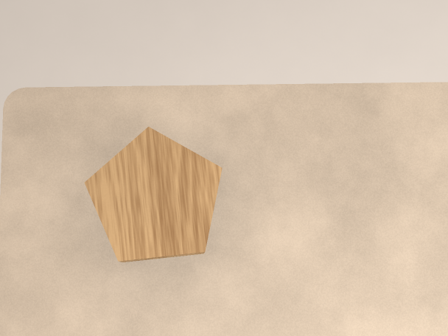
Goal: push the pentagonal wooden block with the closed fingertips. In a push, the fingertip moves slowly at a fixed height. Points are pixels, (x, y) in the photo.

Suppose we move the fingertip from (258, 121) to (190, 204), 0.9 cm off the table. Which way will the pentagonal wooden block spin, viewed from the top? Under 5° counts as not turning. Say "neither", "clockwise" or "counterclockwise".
clockwise
